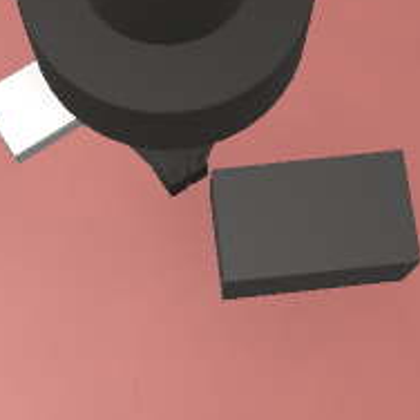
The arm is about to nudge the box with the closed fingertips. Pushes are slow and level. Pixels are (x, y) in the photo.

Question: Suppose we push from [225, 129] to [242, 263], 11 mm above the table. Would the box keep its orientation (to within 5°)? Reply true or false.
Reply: false
